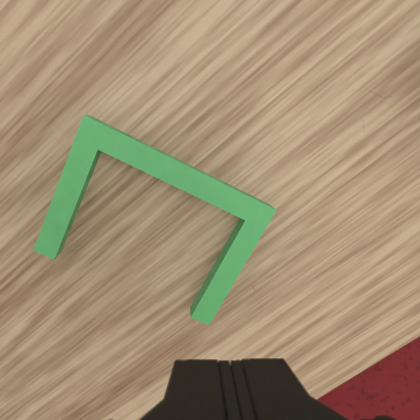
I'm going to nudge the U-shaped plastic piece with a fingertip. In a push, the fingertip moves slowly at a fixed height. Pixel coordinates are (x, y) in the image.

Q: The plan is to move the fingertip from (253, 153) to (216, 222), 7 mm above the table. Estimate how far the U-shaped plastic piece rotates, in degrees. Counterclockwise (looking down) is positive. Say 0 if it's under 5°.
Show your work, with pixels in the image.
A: In the image, it goes mostly down.
The center of mass is at (162, 209).
The push's line passes right of the center of mass.
Pushing down, right of the center of mass, turns it clockwise.
Answer: -23
